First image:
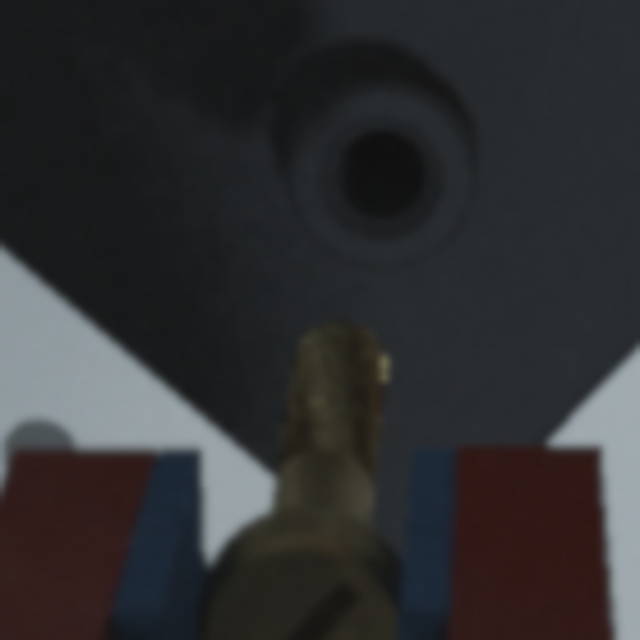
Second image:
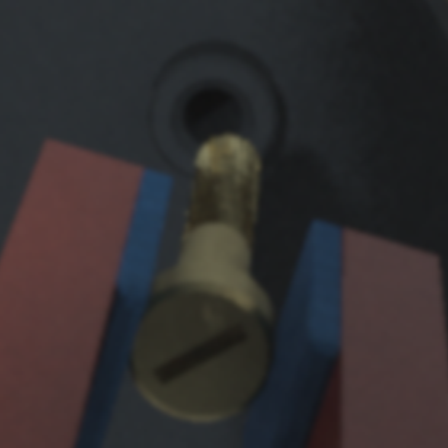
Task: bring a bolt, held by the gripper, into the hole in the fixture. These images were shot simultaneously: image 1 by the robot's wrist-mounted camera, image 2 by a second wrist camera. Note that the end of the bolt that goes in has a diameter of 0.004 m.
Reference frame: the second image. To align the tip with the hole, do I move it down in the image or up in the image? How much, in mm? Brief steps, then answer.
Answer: Tip at (228, 165), hole at (212, 120)
Gap along the axis ≈ 19.0 mm
Pushed straight in, it lands at (239, 90)
Its miss has a component of 30.3 px up in the image
Scale that way ≈ 14.0 px/mm
Offset = 30.3 / 14.0 = 2.2 mm
=> Down, 2.2 mm
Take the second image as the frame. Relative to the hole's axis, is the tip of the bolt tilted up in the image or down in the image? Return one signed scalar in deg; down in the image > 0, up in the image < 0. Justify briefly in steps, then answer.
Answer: Tip at (228, 165)
30 mm back along its center line: (202, 341)
If it were straight, that would be at (206, 326)
The difference has a component of 15.2 px down in the image
At about 18.52 px/mm, that's 15.2 / 18.52 = 0.8 mm
Its back end leans asin(0.8 / 30) = 2° that way, so its tip points up in the image
=> -2
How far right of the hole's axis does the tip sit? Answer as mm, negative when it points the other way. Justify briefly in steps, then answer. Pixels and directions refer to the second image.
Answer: Tip at (228, 165), hole at (212, 120)
Gap along the axis ≈ 19.0 mm
Pushed straight in, it lands at (239, 90)
Its miss has a component of 26.7 px right
Scale that way ≈ 14.28 px/mm
Offset = 26.7 / 14.28 = 1.9 mm
=> +1.9
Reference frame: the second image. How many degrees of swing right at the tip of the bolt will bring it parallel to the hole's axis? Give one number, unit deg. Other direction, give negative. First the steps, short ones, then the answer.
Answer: Tip at (228, 165)
30 mm back along its center line: (202, 341)
If it were straight, that would be at (206, 326)
The difference has a component of 4.8 px left
At about 19.63 px/mm, that's 4.8 / 19.63 = 0.2 mm
Its back end leans asin(0.2 / 30) = 0° that way
=> 0
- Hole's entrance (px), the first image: (381, 179)
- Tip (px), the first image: (341, 363)
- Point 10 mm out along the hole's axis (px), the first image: (374, 241)
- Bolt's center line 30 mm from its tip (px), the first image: (305, 622)
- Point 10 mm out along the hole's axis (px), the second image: (205, 159)
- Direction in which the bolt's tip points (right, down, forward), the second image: [0.05, -0.42, 0.91]
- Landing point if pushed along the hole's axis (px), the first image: (357, 232)
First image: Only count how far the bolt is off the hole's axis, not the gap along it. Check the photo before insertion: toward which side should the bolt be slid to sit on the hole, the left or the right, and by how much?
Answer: The right, 0.8 mm
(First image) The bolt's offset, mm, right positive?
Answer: -0.8 mm
